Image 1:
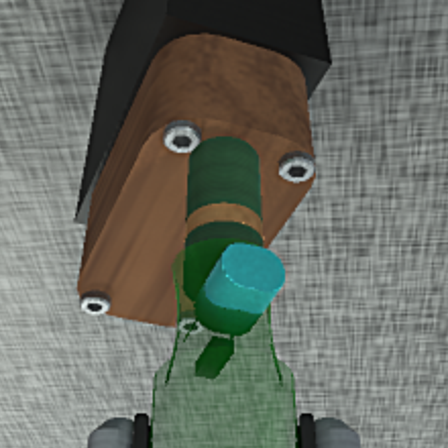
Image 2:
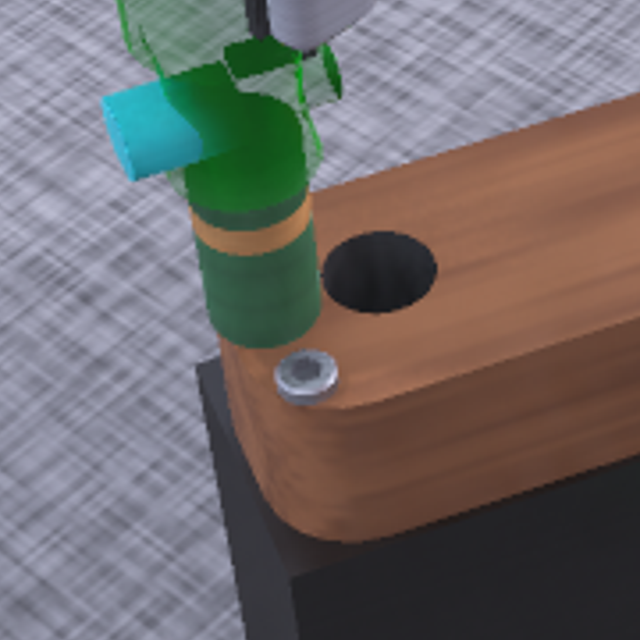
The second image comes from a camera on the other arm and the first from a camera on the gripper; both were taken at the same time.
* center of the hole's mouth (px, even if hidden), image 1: (222, 191)
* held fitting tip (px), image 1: (223, 159)
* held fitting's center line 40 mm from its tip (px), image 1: (223, 393)
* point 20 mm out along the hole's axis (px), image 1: (221, 286)
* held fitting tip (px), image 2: (265, 309)
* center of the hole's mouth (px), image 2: (378, 271)
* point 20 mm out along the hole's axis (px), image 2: (366, 133)
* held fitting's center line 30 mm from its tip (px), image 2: (233, 89)
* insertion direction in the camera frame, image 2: [0.08, 0.63, 0.77]
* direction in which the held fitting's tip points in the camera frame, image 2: [0.08, 0.63, 0.77]
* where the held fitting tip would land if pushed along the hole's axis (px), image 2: (270, 342)
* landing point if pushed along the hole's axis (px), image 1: (223, 136)
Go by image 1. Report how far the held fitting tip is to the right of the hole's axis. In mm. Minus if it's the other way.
0.3
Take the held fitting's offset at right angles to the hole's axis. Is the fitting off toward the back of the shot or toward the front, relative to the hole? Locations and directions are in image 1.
Toward the front
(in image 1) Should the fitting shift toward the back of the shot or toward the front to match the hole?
Toward the back
